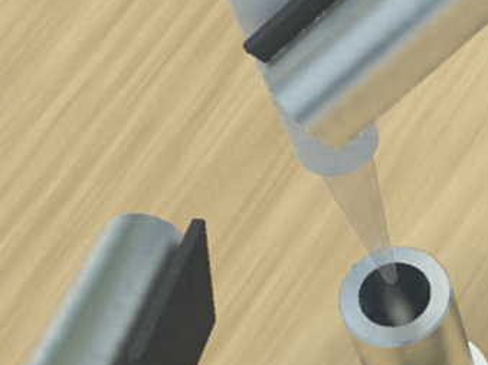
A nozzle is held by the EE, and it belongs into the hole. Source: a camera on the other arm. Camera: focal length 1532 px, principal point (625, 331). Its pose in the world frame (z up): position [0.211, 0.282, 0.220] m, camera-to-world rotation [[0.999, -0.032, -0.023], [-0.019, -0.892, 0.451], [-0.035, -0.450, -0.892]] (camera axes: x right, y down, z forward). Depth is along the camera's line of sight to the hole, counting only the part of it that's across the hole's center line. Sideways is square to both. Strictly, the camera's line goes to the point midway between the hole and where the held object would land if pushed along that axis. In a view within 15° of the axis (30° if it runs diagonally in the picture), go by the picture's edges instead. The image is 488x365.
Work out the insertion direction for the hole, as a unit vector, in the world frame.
[0.00, 0.00, -1.00]
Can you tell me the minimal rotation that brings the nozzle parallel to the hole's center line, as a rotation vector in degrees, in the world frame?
[4, 3, 0]
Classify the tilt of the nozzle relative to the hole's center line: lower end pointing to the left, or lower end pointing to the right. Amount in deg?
1 deg right
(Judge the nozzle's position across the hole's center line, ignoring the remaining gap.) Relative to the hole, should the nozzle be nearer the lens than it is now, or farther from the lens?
Nearer
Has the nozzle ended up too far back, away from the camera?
Yes
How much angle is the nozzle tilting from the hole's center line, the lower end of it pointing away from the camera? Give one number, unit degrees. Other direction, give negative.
-5
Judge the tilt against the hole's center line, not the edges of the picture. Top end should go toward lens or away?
toward
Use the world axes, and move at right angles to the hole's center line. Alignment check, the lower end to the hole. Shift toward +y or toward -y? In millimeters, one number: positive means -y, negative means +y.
1
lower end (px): (391, 279)
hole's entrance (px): (394, 294)
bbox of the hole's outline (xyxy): [358, 262, 431, 327]
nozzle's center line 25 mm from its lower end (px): (348, 170)
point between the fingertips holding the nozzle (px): (253, 30)
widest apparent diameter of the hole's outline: 74 px
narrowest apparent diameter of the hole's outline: 63 px
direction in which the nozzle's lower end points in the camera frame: [0.08, 0.51, 0.86]
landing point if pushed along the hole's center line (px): (393, 286)
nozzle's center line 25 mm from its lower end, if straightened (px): (356, 182)
